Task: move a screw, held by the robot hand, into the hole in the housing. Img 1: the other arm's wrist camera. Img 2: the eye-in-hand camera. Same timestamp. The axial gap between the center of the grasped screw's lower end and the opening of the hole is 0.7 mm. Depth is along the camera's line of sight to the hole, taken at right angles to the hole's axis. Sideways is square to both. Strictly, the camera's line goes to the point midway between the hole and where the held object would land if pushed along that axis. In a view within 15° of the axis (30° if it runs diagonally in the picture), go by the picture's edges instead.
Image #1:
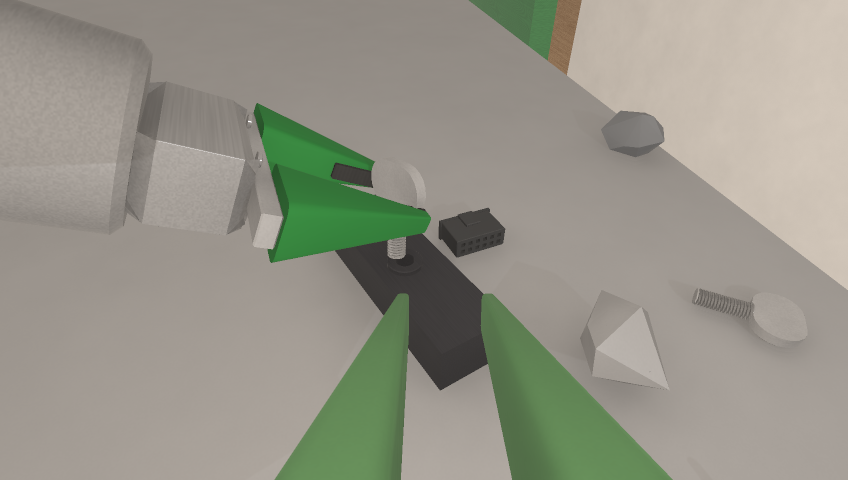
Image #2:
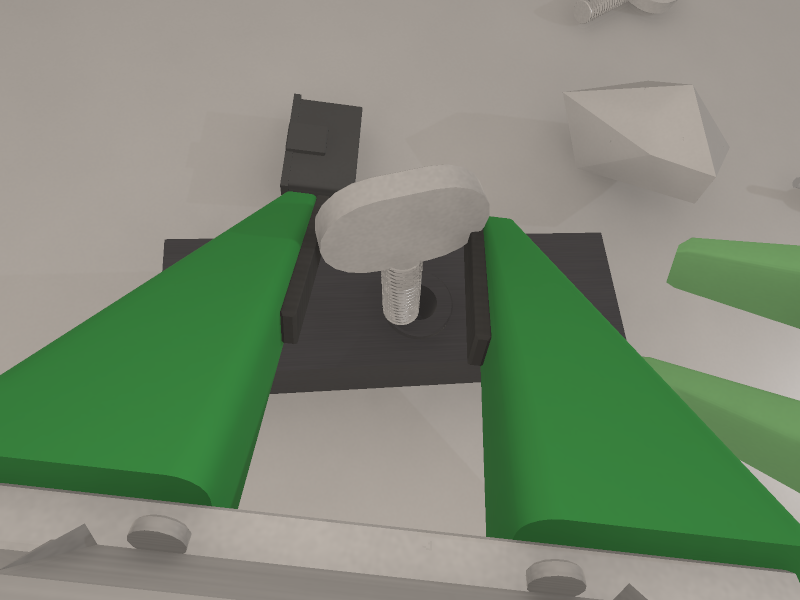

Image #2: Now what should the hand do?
Swing the screw's upper end 9° right and 3° closer to the camera, pivoting on its lower end. Move the screw 2.9 mm right and 3.4 mm farther from the camera. Then push it straight in.
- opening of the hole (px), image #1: (404, 259)
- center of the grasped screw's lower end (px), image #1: (396, 254)
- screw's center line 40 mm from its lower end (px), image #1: (398, 167)
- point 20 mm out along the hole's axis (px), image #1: (404, 222)
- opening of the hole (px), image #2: (418, 302)
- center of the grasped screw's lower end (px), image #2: (400, 309)
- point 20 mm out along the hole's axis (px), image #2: (435, 263)
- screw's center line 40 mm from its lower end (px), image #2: (403, 192)
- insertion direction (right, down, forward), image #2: [-0.13, 0.36, 0.92]
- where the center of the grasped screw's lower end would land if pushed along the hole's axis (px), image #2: (400, 310)
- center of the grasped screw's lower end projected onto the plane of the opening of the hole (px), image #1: (396, 255)
